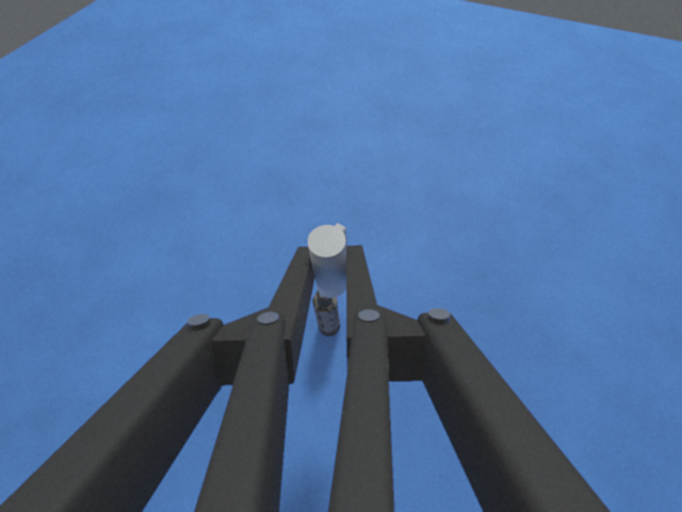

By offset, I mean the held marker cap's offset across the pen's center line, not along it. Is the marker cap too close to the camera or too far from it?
Too close
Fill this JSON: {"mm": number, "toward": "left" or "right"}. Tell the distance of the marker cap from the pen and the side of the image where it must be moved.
{"mm": 4, "toward": "left"}
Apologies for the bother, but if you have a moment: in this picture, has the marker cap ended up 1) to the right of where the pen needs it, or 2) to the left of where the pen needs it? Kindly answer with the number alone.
1
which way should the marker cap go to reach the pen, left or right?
left
